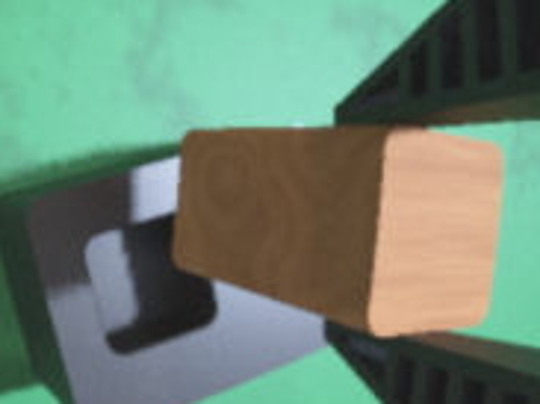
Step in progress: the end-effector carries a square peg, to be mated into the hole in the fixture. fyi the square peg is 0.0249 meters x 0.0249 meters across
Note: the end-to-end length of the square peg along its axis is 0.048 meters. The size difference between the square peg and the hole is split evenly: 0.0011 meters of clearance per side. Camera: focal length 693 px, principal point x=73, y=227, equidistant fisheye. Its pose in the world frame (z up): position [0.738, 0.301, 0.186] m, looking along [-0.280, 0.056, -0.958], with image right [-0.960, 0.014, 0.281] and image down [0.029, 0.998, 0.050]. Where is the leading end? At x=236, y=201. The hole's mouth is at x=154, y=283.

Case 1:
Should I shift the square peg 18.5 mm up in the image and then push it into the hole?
Not yet. That move goes the wrong way. Tilt the square peg's rear end 3 degrees up in the image and 5 degrees closer to the camera, pivoting on its leading end. Roll it 18 degrees counterclockwise, as seen from its rear end. Move the square peg 18.5 mm down in the image. Then slide it straight in.
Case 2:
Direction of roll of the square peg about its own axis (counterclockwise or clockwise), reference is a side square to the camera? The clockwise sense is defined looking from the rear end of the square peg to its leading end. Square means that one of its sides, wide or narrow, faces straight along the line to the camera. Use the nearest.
Counterclockwise
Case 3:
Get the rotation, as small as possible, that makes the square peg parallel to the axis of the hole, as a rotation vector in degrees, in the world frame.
[4, 4, 0]
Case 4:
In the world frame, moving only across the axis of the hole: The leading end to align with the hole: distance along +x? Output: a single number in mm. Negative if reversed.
4.0
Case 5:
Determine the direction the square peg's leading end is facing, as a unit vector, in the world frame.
[0.07, -0.07, -0.99]
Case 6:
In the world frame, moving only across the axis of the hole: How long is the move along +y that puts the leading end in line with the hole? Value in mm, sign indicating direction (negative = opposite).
18.1
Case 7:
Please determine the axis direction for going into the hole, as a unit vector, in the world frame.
[0.00, 0.00, -1.00]
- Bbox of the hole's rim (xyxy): [81, 207, 219, 360]
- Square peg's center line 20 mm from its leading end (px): x=306, y=212
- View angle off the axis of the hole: 24 degrees
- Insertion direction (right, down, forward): [-0.28, -0.05, 0.96]
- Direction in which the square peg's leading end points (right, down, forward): [-0.35, -0.11, 0.93]
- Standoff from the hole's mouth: 29.0 mm
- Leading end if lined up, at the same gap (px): x=216, y=302
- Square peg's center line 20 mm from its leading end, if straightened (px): x=299, y=204
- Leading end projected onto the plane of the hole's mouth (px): x=170, y=199
